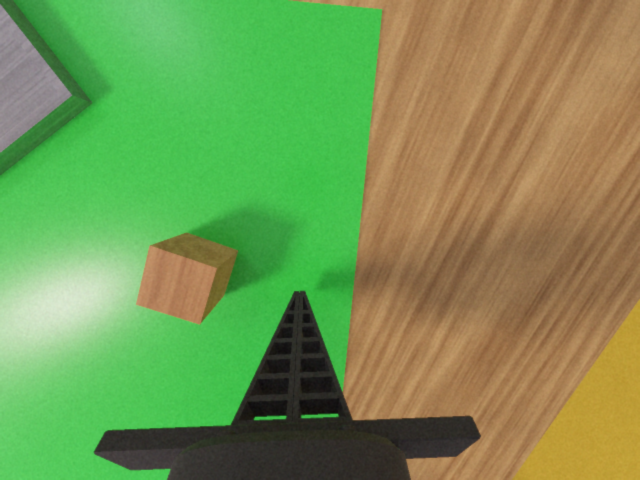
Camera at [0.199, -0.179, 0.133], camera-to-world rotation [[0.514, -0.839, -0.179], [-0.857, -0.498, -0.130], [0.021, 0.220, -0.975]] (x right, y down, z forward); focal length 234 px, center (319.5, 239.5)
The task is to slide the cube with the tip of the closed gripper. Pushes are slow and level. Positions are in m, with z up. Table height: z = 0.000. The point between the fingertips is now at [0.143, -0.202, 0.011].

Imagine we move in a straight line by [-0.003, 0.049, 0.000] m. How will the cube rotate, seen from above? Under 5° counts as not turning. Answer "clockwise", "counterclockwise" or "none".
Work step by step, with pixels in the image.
The push goes from [300, 297] to [218, 259].
In the image, it goes mostly left.
The center of mass is at [192, 274]. Projected to the push's height, it's at [196, 271].
The push's line passes above the center of mass.
Pushing left, above the center of mass, turns it counterclockwise.
Answer: counterclockwise

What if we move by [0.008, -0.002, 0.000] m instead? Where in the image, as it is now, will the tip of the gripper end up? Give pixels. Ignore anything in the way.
[311, 287]

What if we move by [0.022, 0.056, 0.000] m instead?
[228, 212]

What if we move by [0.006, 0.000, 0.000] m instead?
[305, 289]

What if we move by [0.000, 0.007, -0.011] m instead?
[291, 283]
